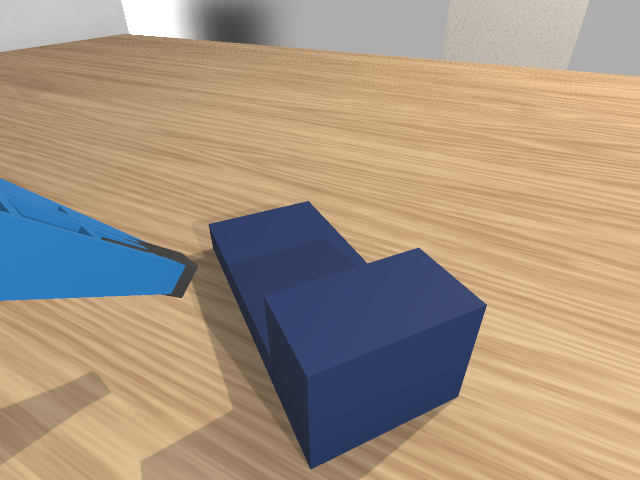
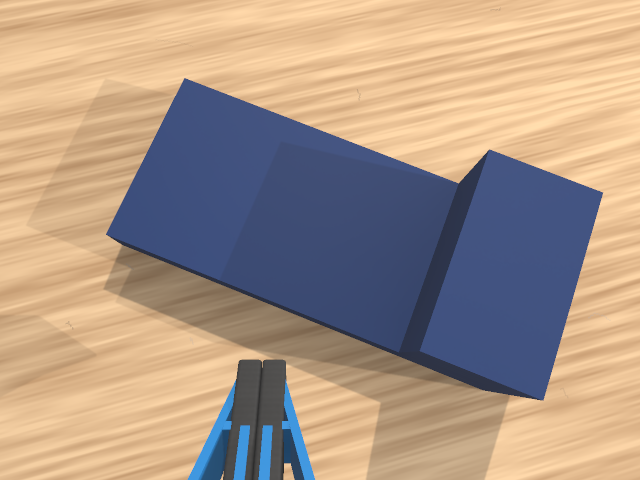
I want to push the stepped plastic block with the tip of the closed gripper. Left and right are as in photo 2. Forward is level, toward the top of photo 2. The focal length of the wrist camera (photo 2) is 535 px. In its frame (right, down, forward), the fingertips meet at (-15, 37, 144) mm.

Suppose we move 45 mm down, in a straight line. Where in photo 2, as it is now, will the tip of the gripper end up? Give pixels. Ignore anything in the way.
(271, 372)

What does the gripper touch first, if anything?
The table

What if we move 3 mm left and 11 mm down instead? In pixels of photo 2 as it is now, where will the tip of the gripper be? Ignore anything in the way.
(254, 375)

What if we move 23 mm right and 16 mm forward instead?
(346, 315)

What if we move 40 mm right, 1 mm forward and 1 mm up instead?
(409, 374)

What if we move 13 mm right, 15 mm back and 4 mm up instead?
(310, 434)

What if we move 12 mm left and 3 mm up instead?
(215, 376)
